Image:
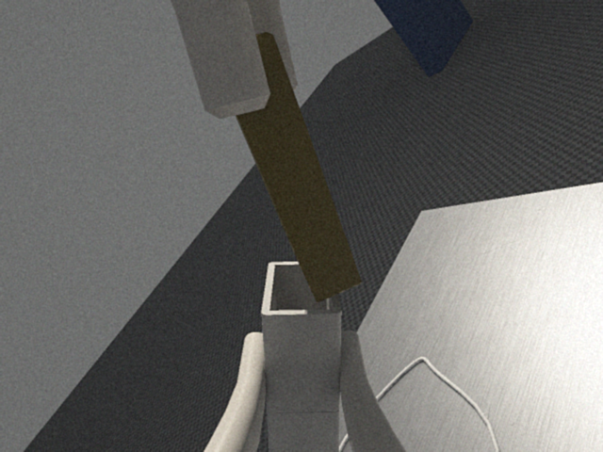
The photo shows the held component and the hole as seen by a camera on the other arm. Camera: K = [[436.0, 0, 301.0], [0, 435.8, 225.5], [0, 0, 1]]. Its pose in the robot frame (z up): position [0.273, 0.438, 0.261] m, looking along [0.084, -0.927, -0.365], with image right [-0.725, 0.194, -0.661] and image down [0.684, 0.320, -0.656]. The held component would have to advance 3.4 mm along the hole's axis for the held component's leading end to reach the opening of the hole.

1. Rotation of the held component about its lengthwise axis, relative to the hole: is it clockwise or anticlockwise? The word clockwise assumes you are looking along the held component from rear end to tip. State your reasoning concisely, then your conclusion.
Across its tip, its midline runs from (309, 280) to (345, 264)
Matched to the hole, that would run from (309, 278) to (346, 266)
So it's rolled about 11° anticlockwise
=> anticlockwise
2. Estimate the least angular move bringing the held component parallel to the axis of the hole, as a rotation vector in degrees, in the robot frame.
[3, -20, 2]
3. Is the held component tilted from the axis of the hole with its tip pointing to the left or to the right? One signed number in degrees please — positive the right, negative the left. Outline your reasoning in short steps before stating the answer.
Tip at (327, 272)
30 mm back along its center line: (285, 165)
If it were straight, that would be at (328, 153)
The difference has a component of 42.8 px to the left
At about 4.44 px/mm, that's 42.8 / 4.44 = 9.6 mm
Its rear end leans asin(9.6 / 30) = 19° that way, so its tip points to the right
=> +19
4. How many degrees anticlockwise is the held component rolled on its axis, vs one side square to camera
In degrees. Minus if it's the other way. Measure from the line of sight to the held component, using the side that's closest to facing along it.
+4
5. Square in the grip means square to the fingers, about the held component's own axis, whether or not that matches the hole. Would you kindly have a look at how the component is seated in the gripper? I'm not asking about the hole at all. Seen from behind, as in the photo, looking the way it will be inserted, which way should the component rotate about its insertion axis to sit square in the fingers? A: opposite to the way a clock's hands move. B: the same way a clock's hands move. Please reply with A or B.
B
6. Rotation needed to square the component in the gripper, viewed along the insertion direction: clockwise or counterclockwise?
Clockwise
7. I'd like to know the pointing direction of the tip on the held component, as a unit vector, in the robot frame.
[0.36, -0.06, -0.93]
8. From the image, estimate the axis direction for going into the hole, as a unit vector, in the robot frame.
[0.66, 0.00, -0.75]
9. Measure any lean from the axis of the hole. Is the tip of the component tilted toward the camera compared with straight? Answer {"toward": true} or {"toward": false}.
{"toward": false}
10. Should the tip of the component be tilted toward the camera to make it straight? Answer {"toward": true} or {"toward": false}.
{"toward": true}
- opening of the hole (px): (300, 284)
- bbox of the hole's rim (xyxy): [269, 263, 333, 310]
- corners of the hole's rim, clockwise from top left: (274, 264), (326, 263), (333, 309), (269, 310)
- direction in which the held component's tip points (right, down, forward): [0.34, 0.84, 0.42]
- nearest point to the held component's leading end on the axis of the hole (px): (300, 272)
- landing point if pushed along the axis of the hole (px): (327, 284)
